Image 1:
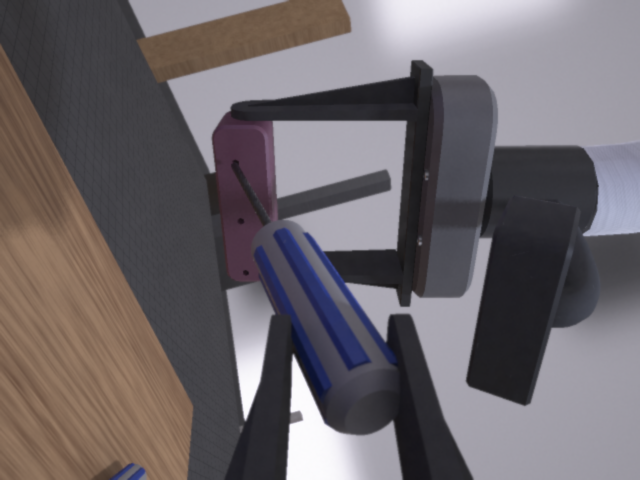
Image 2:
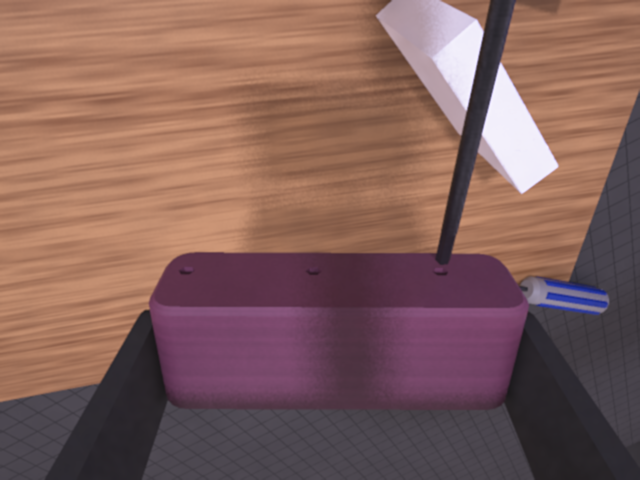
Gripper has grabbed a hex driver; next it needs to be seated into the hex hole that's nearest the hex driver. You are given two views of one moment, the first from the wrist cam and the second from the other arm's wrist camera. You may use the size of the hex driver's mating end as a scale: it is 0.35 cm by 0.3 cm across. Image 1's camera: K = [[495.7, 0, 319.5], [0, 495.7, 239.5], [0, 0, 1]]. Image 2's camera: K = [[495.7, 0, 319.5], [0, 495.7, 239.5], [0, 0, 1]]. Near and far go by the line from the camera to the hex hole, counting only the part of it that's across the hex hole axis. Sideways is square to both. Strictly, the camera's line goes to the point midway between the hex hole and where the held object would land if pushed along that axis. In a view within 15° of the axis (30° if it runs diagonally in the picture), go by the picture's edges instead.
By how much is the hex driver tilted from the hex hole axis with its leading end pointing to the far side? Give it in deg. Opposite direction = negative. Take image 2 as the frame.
20

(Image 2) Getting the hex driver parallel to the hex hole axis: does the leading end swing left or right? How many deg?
3 deg right

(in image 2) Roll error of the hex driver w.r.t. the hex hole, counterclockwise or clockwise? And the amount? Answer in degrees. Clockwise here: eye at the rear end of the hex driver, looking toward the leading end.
Can't tell exactly from this view: somewhere between 24 deg clockwise and 7 deg counterclockwise. A closer look or another angle would help.
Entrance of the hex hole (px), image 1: (235,163)
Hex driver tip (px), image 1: (234,165)
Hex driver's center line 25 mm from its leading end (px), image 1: (246,187)
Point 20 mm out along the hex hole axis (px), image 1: (228,179)
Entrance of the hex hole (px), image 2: (440,271)
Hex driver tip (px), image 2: (442,260)
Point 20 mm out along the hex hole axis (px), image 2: (452,191)
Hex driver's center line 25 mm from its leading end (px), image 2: (461,177)
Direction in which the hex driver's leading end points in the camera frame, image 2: [0.04, 0.66, 0.75]
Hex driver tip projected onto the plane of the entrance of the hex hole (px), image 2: (440,271)
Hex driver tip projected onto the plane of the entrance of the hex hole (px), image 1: (235,163)
